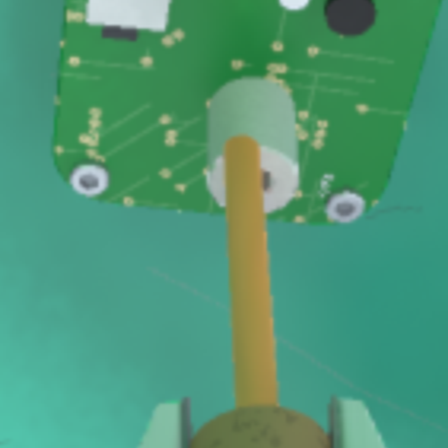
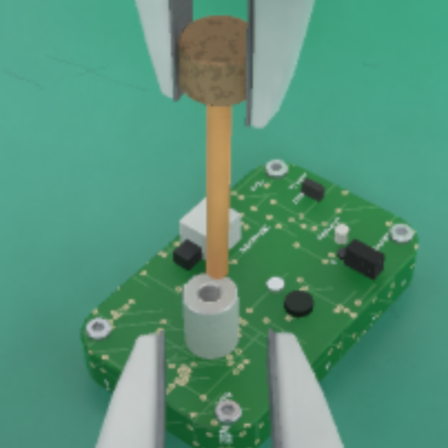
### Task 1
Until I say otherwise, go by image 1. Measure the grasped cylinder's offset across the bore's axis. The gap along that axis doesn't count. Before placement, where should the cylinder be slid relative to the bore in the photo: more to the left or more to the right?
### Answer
It should be slid more to the right.
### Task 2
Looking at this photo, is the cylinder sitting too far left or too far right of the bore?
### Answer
It's sitting too far left.
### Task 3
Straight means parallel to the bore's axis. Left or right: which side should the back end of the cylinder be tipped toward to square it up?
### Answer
Left
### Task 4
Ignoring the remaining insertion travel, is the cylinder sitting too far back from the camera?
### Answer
No.
